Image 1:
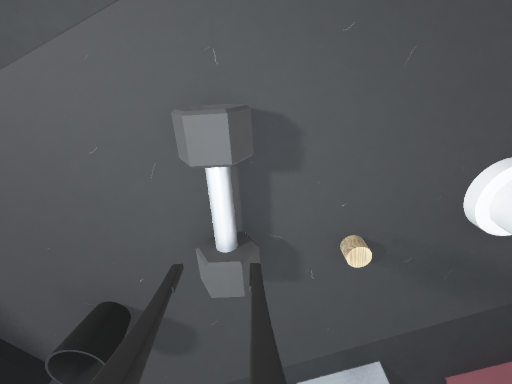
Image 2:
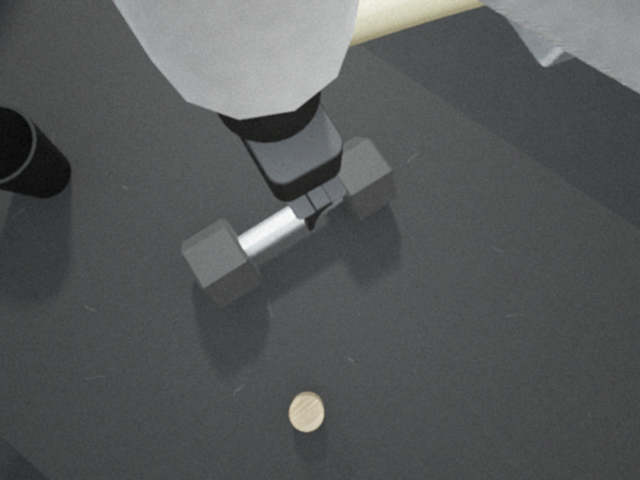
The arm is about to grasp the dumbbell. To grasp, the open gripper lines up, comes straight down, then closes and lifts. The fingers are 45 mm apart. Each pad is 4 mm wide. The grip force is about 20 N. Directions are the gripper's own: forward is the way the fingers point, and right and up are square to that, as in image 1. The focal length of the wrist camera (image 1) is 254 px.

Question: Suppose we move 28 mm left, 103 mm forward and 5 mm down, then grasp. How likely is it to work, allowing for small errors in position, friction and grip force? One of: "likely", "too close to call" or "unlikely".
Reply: unlikely

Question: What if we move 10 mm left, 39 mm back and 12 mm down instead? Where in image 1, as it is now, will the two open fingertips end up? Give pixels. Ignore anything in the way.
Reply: [149, 330] and [230, 329]

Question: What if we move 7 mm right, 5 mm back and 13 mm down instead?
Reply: [194, 286] and [260, 285]
